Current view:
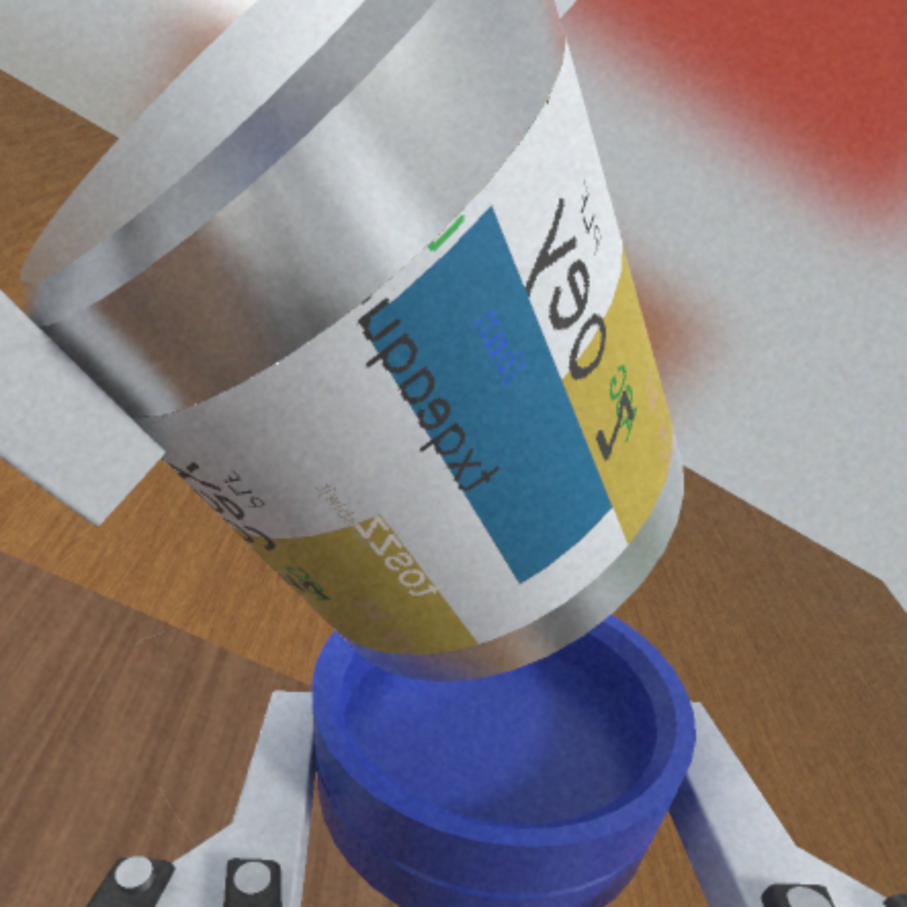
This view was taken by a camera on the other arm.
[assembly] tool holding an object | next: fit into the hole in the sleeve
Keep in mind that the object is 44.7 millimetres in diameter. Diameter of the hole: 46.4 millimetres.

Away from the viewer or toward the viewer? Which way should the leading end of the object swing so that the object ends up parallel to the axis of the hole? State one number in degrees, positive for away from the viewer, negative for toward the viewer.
-20

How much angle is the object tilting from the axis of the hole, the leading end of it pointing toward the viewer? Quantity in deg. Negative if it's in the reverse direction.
-20

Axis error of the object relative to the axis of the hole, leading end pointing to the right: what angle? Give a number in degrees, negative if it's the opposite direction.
27

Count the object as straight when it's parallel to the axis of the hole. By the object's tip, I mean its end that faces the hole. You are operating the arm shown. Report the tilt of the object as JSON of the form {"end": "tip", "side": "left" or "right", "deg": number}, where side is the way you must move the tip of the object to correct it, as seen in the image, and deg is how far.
{"end": "tip", "side": "left", "deg": 27}

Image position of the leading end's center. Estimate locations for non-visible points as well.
(489, 534)

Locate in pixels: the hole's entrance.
(494, 685)

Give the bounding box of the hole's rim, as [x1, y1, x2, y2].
[341, 593, 660, 814]

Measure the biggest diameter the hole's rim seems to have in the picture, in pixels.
323 px

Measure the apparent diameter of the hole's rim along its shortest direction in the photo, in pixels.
216 px

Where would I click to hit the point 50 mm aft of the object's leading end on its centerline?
(241, 128)

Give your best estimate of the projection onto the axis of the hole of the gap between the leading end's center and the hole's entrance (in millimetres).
25.8 mm

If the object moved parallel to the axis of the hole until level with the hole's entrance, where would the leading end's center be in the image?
(467, 681)
